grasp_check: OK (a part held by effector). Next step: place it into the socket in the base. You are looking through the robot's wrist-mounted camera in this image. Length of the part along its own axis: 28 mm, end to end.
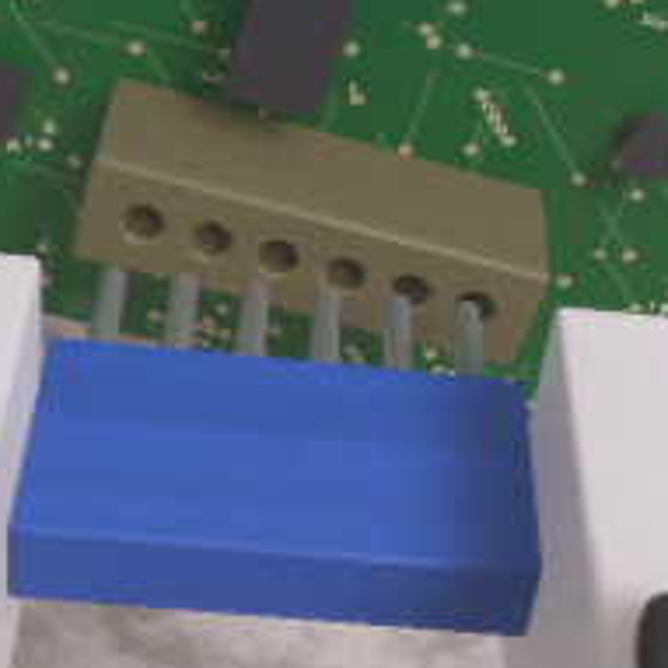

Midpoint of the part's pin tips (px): [290, 294]
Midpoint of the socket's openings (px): [310, 268]
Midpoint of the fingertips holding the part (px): [283, 428]
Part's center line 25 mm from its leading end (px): [276, 546]
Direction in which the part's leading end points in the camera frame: [-0.01, -0.60, 0.80]
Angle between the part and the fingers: 0°
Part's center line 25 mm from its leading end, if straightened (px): [265, 541]
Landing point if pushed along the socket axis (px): [293, 263]

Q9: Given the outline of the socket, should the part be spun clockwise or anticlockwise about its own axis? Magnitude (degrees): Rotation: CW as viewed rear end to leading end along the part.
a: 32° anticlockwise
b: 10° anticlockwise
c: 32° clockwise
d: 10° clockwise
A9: d

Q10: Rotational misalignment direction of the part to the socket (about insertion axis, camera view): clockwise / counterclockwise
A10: counterclockwise

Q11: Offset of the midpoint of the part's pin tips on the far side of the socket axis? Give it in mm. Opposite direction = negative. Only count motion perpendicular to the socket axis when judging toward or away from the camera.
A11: -0.3

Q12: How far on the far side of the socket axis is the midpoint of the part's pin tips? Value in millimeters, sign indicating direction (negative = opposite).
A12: -0.3

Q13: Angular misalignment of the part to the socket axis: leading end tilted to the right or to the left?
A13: Left

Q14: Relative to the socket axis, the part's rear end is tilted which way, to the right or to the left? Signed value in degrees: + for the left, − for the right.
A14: -2

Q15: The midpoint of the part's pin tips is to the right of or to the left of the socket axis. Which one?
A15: Left
